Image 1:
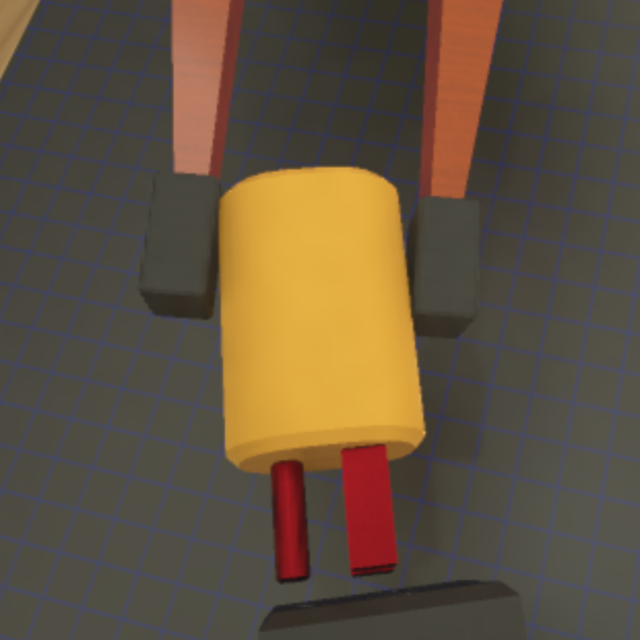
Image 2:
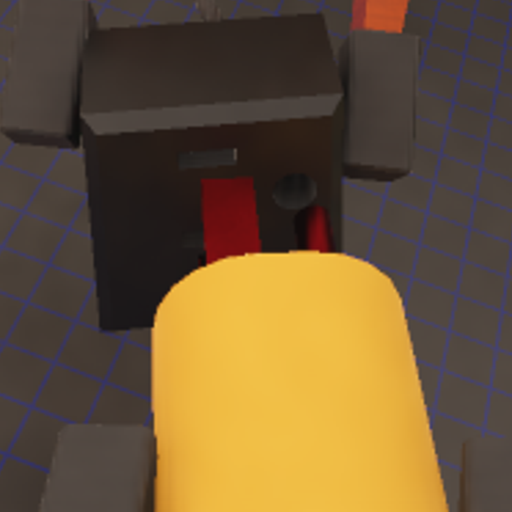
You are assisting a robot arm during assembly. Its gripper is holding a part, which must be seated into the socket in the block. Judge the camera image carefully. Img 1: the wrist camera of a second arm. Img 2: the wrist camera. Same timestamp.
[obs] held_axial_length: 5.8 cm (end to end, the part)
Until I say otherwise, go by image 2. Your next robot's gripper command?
Tilt the part's back end 4 deg toward the viewer, pivoting on its tip. Roll it 4 deg anticlockwise, as seen from its back end. Shift the part 2 mm to the left and 1 mm toward the viewer. Then slide it straight in.
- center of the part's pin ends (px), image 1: [336, 576]
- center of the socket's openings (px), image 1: [351, 599]
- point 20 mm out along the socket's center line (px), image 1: [338, 449]
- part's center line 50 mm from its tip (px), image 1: [311, 240]
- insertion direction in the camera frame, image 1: [0.12, 0.93, -0.34]
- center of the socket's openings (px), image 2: [249, 195]
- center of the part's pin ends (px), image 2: [265, 218]
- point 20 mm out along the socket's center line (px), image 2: [264, 310]
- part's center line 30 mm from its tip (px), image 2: [289, 422]
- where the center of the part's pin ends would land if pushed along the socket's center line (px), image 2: [263, 201]
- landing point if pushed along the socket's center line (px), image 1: [338, 600]
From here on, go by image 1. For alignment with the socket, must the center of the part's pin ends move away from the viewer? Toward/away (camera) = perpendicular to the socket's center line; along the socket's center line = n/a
no
